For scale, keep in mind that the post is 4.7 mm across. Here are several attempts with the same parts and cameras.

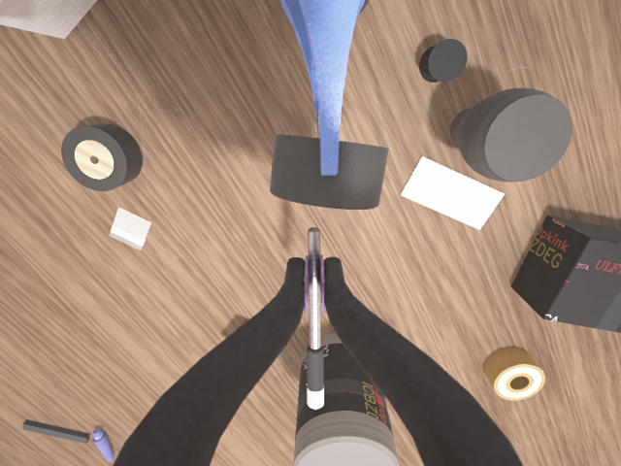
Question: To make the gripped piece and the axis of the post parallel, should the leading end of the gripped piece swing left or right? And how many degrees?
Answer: 7.6° right

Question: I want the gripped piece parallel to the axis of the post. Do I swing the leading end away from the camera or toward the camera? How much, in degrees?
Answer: 0.2° toward

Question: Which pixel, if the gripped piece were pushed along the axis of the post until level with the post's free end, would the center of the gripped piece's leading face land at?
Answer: (324, 227)

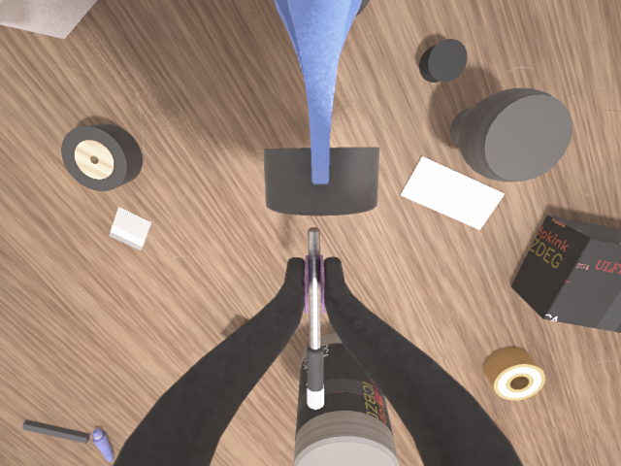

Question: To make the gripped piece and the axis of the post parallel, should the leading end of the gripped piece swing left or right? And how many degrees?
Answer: 0.0°

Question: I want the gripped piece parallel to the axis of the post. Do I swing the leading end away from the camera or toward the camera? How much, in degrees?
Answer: 0.0°

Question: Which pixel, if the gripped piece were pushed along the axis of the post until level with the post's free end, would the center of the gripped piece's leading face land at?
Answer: (321, 228)

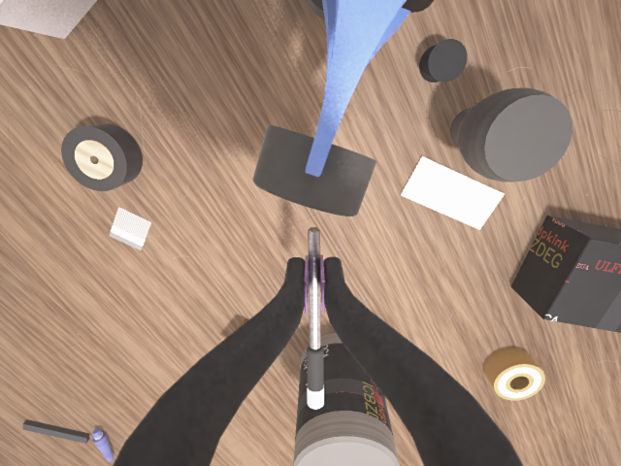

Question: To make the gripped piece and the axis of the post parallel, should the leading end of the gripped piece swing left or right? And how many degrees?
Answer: 18.6° right

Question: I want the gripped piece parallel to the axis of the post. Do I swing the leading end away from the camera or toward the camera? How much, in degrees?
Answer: 0.4° away

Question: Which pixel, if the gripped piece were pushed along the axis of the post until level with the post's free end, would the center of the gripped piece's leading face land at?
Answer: (305, 227)
